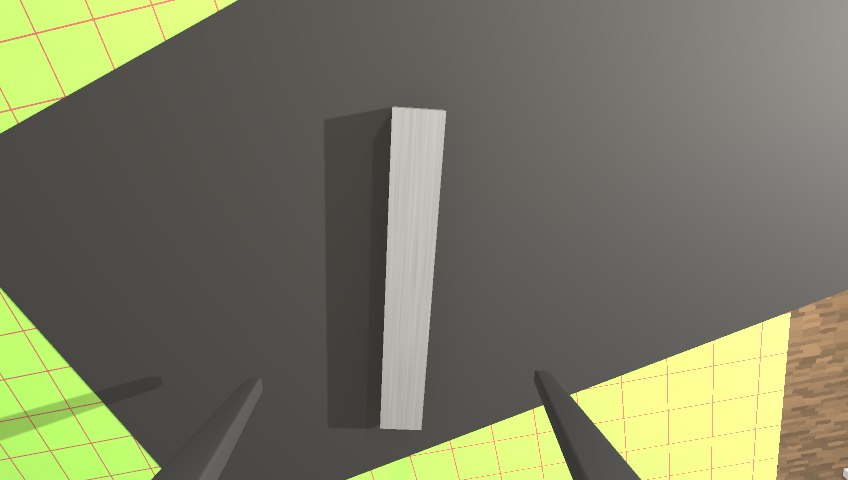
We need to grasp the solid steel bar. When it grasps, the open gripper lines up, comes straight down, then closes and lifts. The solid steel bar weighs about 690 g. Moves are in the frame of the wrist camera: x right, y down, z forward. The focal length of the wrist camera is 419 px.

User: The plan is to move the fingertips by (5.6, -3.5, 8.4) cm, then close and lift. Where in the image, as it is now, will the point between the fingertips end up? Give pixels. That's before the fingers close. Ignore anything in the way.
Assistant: (501, 273)

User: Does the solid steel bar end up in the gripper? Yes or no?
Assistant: No
